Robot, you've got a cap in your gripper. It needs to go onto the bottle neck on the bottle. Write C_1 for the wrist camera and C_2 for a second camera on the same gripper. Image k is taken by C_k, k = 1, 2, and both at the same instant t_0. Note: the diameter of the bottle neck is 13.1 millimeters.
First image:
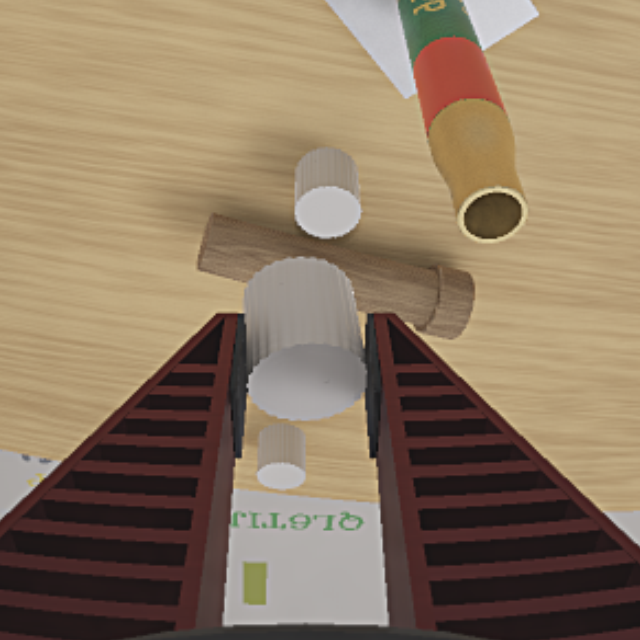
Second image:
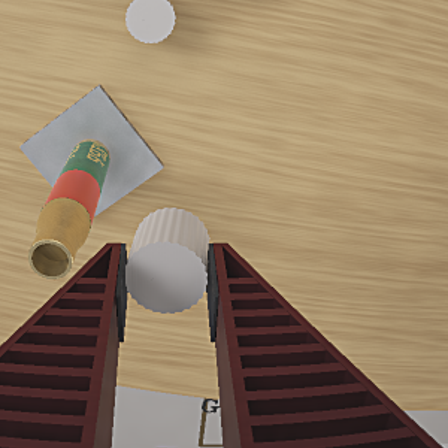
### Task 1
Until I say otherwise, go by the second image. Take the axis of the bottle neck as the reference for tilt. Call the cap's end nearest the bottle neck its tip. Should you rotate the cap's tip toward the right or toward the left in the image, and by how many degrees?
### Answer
Toward the left, 5°
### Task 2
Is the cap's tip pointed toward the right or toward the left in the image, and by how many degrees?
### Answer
Toward the right, 5°
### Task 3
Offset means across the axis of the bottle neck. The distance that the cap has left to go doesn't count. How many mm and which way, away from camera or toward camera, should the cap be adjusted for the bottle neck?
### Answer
18.1 mm away from the camera.
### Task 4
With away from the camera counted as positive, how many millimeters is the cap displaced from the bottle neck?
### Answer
-18.1 mm
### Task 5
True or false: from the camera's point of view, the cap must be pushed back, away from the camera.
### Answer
True
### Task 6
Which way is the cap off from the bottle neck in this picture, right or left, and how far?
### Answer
Right, 31.4 mm
